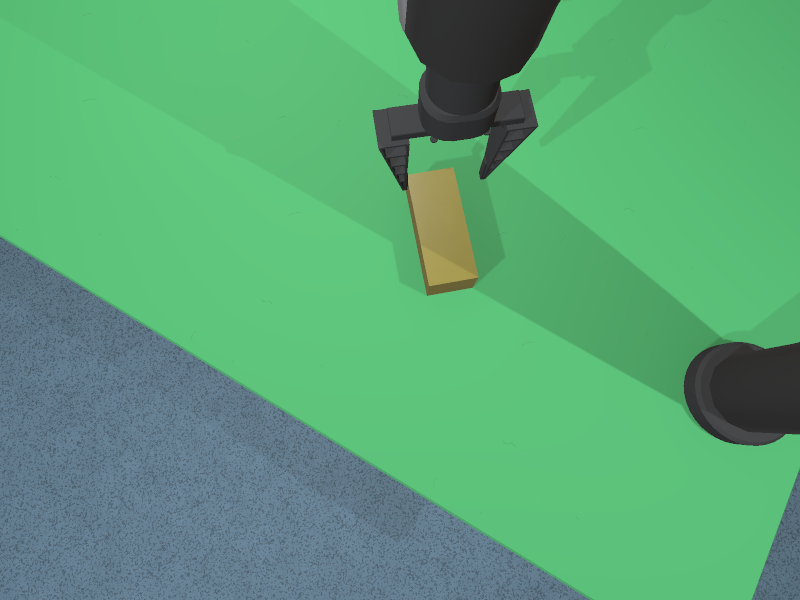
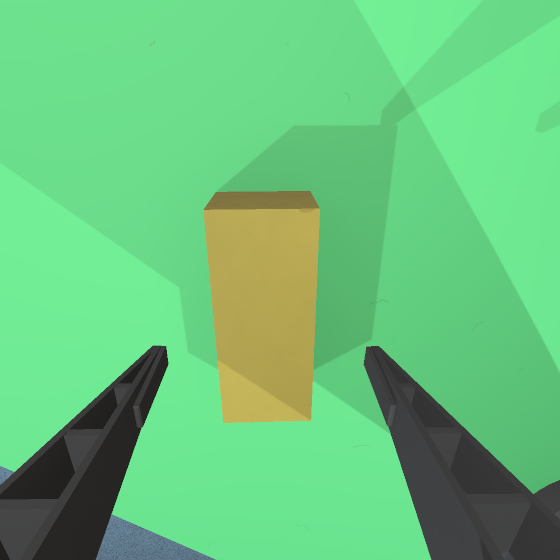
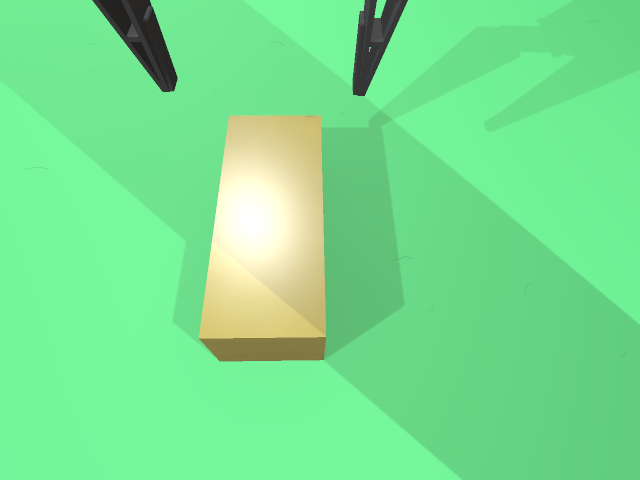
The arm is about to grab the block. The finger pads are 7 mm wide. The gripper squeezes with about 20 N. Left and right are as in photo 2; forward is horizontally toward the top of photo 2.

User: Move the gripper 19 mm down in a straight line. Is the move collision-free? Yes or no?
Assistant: Yes
